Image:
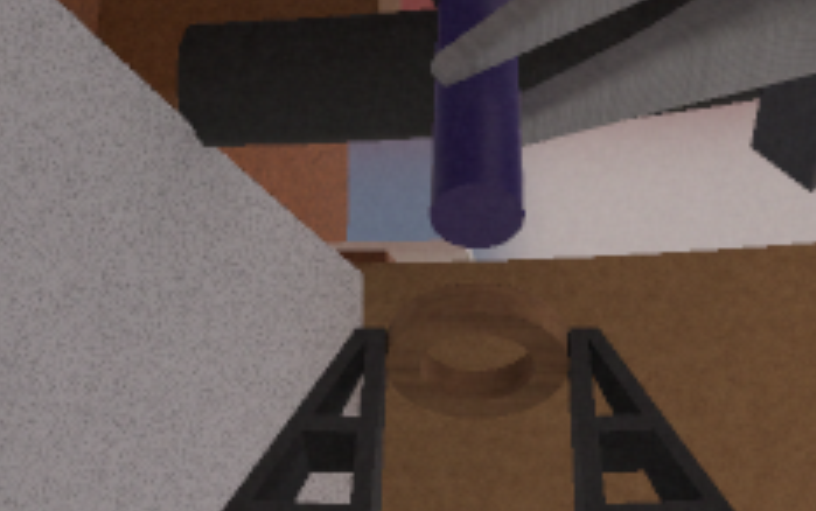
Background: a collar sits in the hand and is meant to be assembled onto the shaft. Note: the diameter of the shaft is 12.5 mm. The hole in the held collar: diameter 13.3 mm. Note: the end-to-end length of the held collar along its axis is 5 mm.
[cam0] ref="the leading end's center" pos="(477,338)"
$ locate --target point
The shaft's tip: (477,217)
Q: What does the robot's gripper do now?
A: It's lined up and straight, so guide it straight on.
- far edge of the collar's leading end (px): (477,389)
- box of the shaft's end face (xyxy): [429, 183, 524, 248]
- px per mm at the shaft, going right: 7.6
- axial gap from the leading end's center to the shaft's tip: 20.3 mm
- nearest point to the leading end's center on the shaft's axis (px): (477,338)
